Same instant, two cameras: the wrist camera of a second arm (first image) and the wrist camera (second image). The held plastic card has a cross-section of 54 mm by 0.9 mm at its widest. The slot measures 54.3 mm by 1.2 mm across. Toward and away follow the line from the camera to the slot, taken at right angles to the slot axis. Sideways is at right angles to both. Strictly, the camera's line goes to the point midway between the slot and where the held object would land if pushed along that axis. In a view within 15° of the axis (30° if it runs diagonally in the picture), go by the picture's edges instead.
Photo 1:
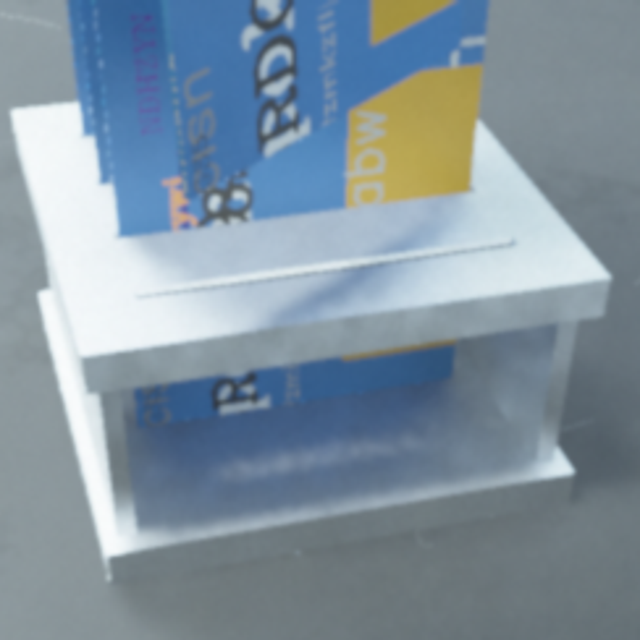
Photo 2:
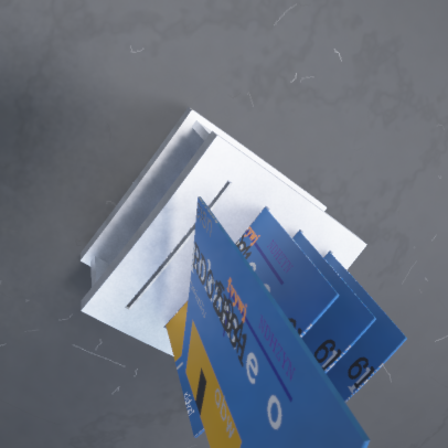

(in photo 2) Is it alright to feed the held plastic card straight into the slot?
Not yet. Roll the held plastic card 34° clockwise, as seen from its back end. Then guide it straight in.
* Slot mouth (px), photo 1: (329, 267)
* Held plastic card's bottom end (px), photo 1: (332, 119)
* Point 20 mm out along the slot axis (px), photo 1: (332, 129)
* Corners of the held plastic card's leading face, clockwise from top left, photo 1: (191, 196), (449, 51), (454, 52), (196, 198)
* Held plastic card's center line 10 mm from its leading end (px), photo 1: (331, 40)
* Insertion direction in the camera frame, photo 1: [0.00, 0.71, 0.70]
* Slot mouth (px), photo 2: (177, 249)
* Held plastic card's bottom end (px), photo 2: (191, 284)
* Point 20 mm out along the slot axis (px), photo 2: (190, 281)
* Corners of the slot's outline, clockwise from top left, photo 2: (225, 184), (228, 186), (131, 306), (128, 304)
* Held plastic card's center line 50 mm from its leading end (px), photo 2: (245, 405)
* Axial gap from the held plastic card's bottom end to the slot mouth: 21.4 mm
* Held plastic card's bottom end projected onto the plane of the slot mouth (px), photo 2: (177, 249)
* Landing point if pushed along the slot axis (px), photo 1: (329, 267)

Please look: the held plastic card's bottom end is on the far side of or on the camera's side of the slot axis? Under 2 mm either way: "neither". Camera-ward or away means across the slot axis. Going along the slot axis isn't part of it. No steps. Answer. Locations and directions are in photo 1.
neither
